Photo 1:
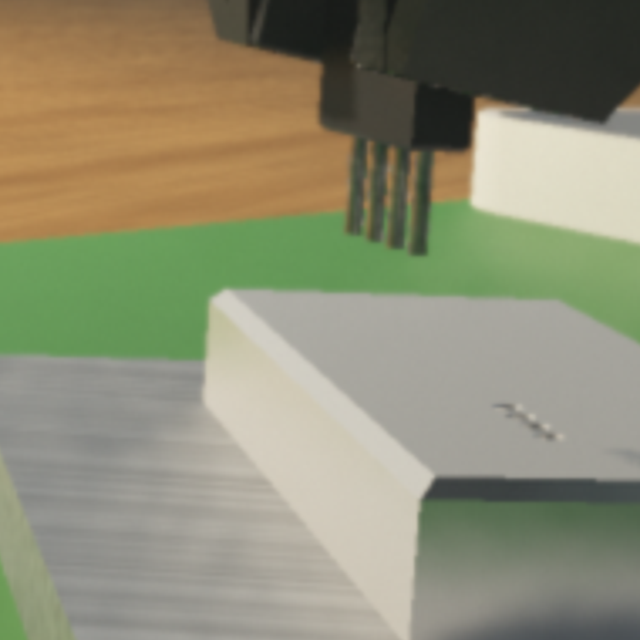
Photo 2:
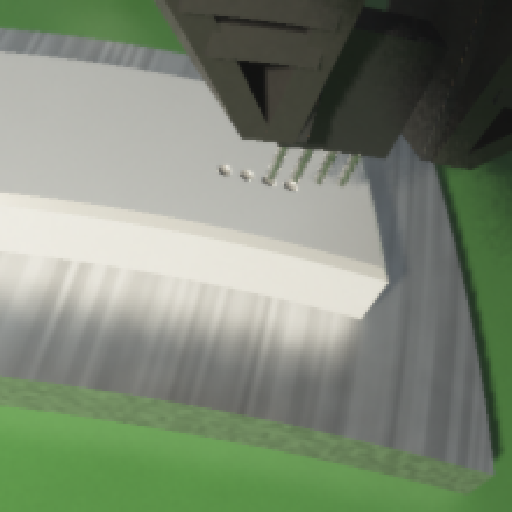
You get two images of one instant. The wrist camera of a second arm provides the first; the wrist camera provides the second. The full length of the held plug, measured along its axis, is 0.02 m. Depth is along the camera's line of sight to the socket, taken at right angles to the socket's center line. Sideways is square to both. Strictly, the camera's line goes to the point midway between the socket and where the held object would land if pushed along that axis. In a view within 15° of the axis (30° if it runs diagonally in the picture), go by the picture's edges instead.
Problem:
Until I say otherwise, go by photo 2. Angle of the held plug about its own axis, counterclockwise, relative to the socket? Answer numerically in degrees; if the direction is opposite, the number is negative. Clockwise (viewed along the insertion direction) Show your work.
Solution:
Across its tip, its midline runs from (266, 176) to (344, 183)
Matched to the socket, that would run from (264, 169) to (347, 190)
So it's rolled about 13° counterclockwise
=> 13
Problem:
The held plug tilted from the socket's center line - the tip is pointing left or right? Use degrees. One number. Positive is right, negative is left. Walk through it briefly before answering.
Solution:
Tip at (306, 179)
20 mm back along its center line: (382, 22)
If it were straight, that would be at (382, 22)
The difference has a component of 0.0 px right
At about 13.11 px/mm, that's 0.0 / 13.11 = 0.0 mm
Its top leans asin(0.0 / 20) = 0° that way
=> 0
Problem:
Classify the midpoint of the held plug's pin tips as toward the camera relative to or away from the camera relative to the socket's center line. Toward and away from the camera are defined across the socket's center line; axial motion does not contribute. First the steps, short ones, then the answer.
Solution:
Photo 2: tip at (306, 179), socket at (257, 177)
Photo 1: tip at (384, 244), socket at (527, 421)
Let g be the gap along the axis, d the offset away from photo 2's camera, and s the offset to the right in photo 2
s ≈ 4.5 mm
In photo 2 it looks 2.0 mm out along the axis: 0.76 g + 0.65 d - 0.02 s = 2.0
In photo 1 it looks -8.4 mm across the axis (right is positive): 1.0 d - 0.05 s = -8.4
Solving: g = 9.7 mm, d = -8.2 mm
=> Toward
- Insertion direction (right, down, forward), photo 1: [-0.07, 0.99, 0.15]
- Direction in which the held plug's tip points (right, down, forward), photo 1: [-0.07, 0.99, 0.15]
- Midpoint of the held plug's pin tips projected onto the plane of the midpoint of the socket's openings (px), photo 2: (275, 241)
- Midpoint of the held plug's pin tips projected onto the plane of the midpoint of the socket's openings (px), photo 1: (371, 422)
